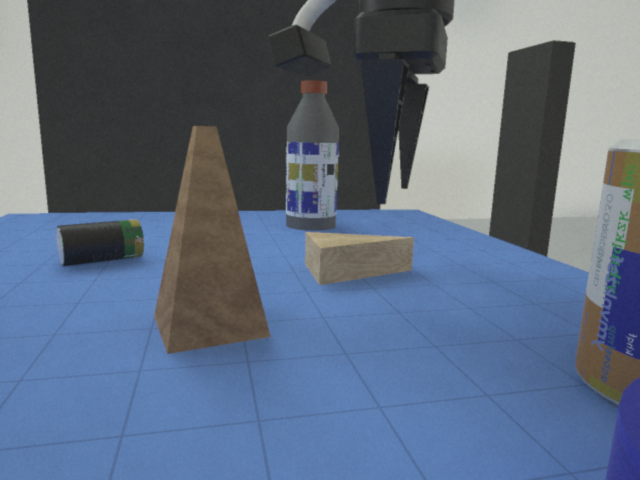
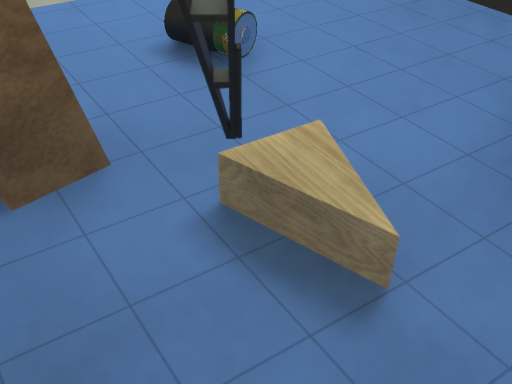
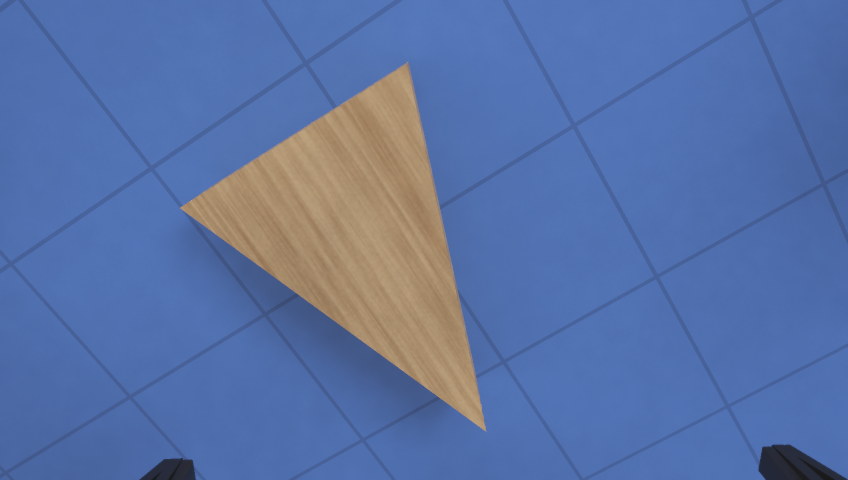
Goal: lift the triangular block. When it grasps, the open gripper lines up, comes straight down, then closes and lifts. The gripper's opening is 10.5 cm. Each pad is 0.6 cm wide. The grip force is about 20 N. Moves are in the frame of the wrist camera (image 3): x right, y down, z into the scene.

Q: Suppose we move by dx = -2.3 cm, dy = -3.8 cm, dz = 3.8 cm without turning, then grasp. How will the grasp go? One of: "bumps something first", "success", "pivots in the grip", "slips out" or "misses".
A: success
